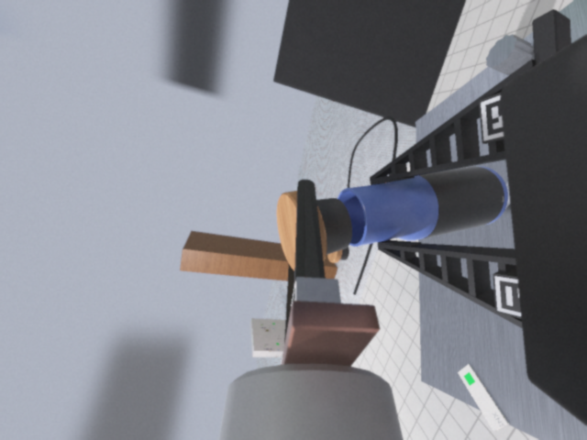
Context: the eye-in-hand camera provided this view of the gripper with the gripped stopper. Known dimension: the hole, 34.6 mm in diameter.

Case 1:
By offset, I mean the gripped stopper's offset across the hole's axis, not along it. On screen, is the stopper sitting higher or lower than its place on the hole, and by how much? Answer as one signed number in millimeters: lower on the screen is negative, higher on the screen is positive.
-2 mm
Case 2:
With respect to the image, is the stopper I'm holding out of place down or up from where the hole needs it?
down
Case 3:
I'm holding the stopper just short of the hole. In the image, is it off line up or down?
down
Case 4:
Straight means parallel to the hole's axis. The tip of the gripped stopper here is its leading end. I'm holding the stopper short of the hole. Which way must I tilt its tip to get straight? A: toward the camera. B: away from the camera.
A
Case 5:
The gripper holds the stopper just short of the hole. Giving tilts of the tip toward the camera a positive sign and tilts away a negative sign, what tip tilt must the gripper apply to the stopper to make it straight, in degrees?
+2°
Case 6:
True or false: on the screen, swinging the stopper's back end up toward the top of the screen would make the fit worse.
False
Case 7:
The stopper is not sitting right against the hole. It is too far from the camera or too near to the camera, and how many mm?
Too near to the camera, by 4 mm.
